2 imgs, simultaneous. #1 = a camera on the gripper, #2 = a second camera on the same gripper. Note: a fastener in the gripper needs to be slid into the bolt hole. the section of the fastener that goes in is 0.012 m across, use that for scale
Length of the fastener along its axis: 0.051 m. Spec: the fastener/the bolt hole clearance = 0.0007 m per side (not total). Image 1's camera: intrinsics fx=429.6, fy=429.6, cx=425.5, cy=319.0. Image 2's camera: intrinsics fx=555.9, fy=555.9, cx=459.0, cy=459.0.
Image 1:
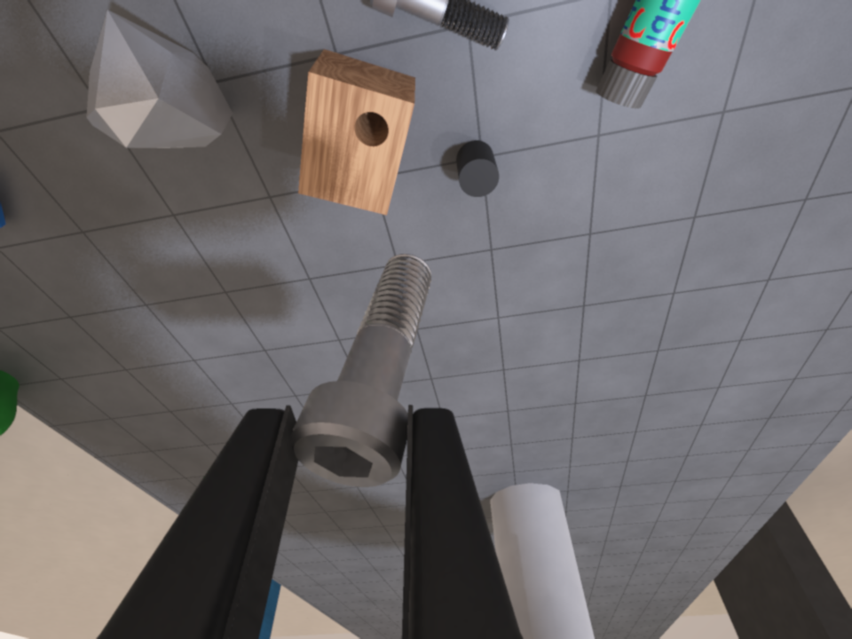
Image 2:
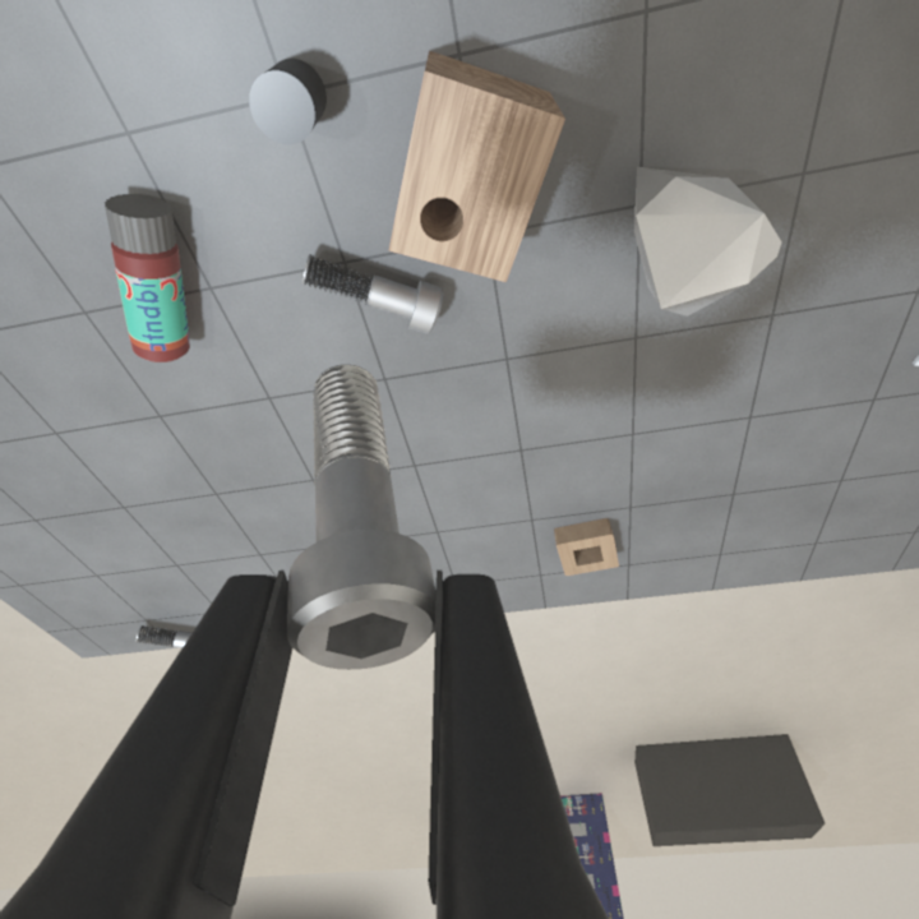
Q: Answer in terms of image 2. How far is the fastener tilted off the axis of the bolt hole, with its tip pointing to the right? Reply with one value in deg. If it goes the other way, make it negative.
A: -11
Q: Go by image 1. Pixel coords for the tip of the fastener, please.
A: [408, 272]
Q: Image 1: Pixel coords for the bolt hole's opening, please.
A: [371, 129]
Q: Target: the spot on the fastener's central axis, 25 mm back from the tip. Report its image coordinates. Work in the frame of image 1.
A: [383, 346]
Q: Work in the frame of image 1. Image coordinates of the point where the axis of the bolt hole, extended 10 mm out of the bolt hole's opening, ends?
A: [369, 139]
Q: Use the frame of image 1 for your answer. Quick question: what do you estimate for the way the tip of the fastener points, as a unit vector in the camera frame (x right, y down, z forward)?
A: [0.18, -0.68, 0.71]
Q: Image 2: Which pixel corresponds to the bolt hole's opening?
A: [441, 219]
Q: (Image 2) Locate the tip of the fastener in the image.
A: [345, 389]
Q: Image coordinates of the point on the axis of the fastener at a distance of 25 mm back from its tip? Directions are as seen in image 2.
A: [353, 485]
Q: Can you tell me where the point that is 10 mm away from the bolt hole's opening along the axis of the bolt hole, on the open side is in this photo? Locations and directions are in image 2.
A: [441, 232]
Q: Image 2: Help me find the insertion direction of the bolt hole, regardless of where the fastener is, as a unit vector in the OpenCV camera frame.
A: [-0.01, -0.69, 0.72]
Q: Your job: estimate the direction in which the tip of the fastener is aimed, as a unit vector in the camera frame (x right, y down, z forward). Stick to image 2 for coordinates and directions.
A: [-0.19, -0.68, 0.71]
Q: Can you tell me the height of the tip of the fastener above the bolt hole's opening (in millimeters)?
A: 88.5 mm
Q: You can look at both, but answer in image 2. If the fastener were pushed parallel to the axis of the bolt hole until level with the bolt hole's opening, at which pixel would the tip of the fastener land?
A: [387, 214]
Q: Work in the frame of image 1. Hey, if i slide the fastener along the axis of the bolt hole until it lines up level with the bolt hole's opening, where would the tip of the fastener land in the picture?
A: [413, 134]
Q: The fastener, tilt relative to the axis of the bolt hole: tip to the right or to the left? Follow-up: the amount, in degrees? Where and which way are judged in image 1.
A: Right, 11 degrees
